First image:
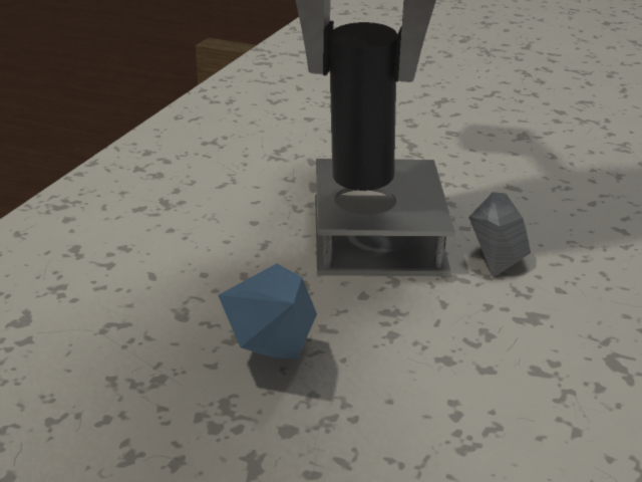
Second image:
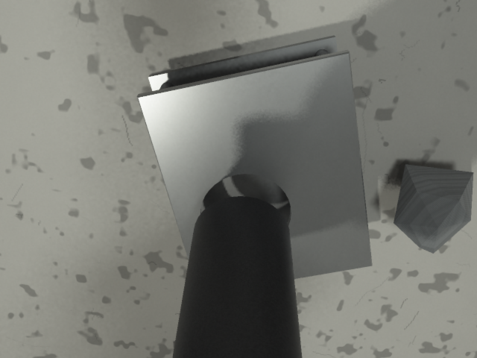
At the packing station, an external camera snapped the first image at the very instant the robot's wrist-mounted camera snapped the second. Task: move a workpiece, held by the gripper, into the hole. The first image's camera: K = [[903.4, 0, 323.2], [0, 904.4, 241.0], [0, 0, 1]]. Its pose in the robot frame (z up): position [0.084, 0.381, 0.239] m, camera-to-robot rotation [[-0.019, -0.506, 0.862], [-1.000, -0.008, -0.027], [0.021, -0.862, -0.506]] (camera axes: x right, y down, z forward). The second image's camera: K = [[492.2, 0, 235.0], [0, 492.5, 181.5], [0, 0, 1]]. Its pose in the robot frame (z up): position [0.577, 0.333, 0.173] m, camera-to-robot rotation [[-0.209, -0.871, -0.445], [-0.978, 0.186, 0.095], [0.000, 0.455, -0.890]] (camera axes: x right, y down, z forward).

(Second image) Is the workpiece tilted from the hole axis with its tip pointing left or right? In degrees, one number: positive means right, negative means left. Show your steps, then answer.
Tip at [241, 236]
30 mm back along its center line: [239, 305]
If it were straight, that would be at [242, 297]
The difference has a component of 3.7 px left
At about 3.7 px/mm, that's 3.7 / 3.7 = 1.0 mm
Its rear end leans asin(1.0 / 30) = 2° that way, so its tip points right
=> 2
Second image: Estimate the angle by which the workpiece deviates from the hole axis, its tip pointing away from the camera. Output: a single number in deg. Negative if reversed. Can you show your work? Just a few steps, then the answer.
If it were straight, the workpiece would be seen about 33° from end-on
It's seen about 39° from end-on
Its rear end leans 39 - 33 = 6° away from the camera, so its tip points toward the camera
=> -6
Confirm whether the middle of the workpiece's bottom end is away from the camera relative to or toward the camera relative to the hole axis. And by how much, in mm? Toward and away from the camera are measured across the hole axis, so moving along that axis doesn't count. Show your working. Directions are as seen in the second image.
The second image: tip at [241, 236], hole at [245, 214]
The first image: tip at [363, 174], hole at [365, 199]
Let g be the gap along the axis, d the offset away from the second image's camera, and s the offset to the right in the second image
s ≈ -1.6 mm
In the second image it looks 6.9 mm out along the axis: 0.51 g + 0.86 d + 0.01 s = 6.9
In the first image it looks 12.6 mm out along the axis: 0.89 g - 0.46 d - 0.04 s = 12.6
Solving: g = 14.0 mm, d = -0.2 mm
=> 0.2 mm toward
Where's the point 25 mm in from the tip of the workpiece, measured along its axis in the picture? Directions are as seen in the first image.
[363, 129]
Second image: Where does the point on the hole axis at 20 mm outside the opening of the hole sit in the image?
[246, 247]
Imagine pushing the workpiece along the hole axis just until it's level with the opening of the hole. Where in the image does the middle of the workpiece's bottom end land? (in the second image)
[241, 214]
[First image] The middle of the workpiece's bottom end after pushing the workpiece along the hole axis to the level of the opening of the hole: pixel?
[362, 198]
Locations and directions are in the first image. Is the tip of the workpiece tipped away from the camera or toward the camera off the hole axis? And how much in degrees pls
5 deg away
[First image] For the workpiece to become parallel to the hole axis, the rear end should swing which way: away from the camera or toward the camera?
away
